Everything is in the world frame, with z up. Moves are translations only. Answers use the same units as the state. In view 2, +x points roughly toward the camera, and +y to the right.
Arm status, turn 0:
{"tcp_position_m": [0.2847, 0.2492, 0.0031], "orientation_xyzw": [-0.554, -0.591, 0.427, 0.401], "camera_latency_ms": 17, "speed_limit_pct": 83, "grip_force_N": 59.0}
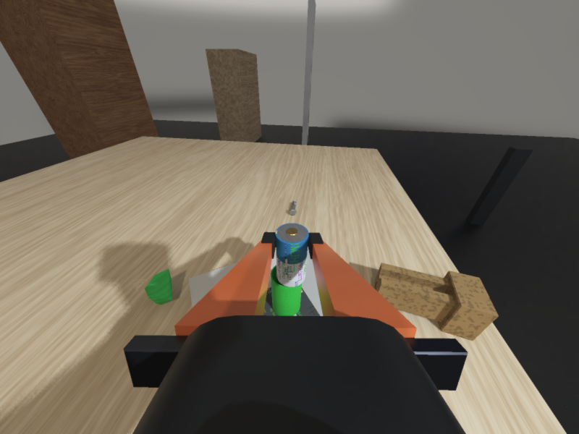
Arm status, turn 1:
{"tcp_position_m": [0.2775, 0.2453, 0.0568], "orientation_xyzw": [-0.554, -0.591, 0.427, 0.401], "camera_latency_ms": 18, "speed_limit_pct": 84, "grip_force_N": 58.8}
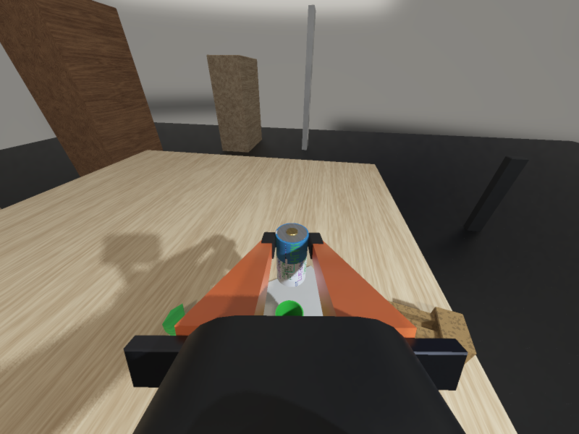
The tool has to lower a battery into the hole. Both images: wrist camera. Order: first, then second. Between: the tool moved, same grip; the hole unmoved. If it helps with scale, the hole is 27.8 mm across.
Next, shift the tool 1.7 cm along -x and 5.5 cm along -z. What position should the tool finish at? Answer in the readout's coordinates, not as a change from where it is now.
[0.2605, 0.2453, 0.0018]
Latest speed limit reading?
84%
